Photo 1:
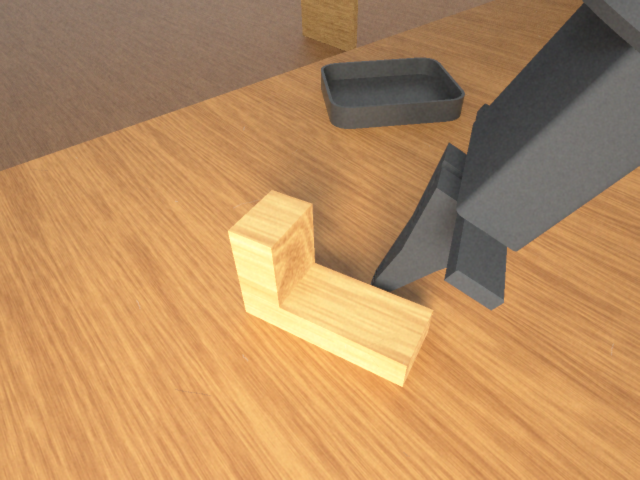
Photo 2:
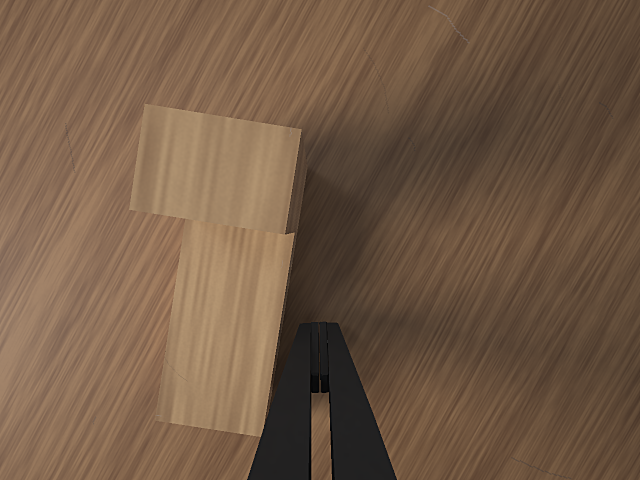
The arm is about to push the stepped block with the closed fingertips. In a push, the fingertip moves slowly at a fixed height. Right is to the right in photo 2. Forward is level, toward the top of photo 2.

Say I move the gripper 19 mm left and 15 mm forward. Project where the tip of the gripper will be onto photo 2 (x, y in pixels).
(259, 282)

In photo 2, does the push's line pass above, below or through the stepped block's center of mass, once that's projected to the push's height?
Below it

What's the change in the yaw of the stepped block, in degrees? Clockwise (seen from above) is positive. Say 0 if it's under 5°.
18

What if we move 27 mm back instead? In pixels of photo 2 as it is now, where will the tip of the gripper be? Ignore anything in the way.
(319, 415)

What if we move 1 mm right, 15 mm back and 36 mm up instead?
(322, 431)

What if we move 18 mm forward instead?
(319, 274)

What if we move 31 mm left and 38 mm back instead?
(221, 448)
